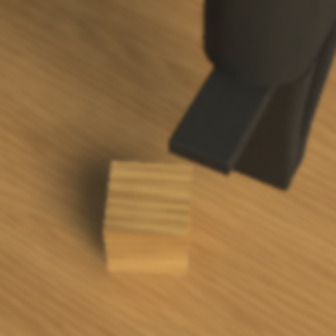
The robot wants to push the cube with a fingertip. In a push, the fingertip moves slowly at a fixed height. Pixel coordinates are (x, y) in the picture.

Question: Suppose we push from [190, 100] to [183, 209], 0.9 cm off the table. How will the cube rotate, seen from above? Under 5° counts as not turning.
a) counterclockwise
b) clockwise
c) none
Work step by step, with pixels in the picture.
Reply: In the picture, it goes mostly down.
The center of mass is at [149, 218]. Projected to the push's height, it's at [150, 227].
The push's line passes right of the center of mass.
Pushing down, right of the center of mass, turns it clockwise.
Answer: b
